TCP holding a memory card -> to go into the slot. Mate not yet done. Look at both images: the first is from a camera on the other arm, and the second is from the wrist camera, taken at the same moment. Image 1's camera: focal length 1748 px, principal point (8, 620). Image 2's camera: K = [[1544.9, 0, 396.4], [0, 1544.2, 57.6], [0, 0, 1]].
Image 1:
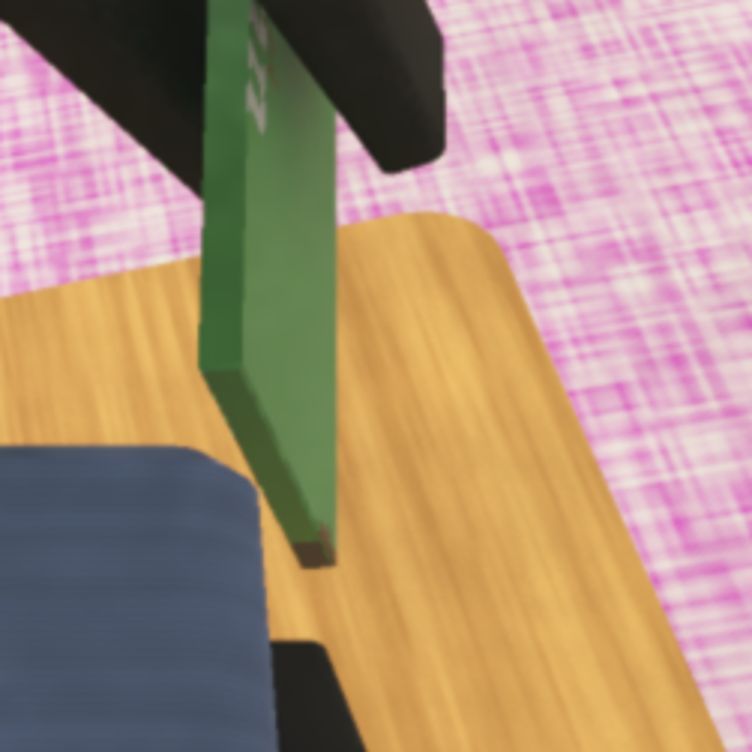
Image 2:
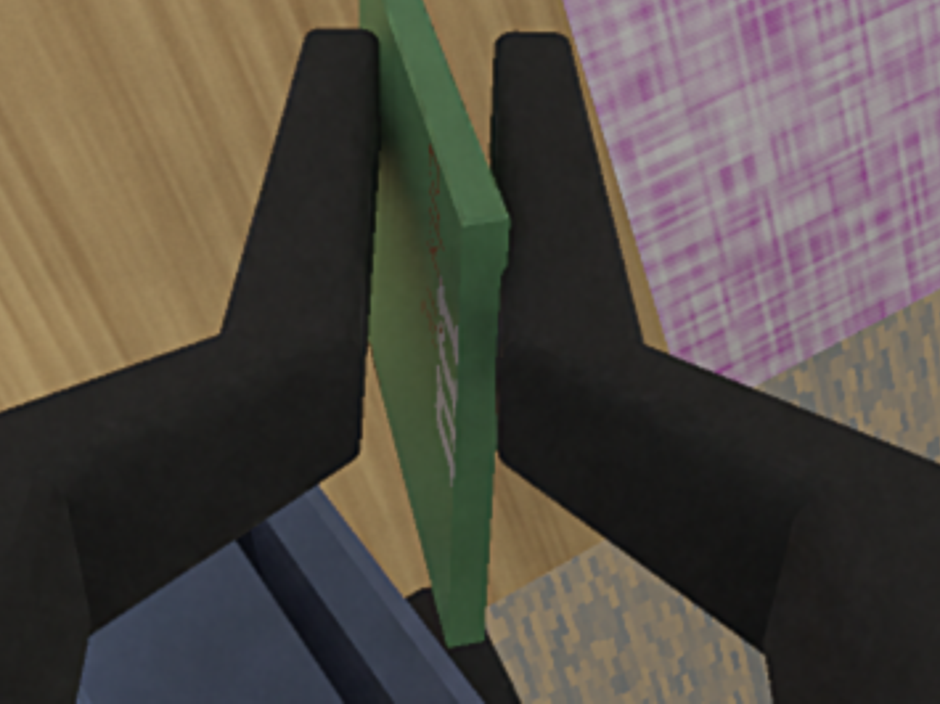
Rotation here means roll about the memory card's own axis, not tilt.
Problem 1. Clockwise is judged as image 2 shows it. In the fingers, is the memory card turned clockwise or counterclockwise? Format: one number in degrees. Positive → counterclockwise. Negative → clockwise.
13.8

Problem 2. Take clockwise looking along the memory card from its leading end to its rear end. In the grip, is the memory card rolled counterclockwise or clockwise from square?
Clockwise
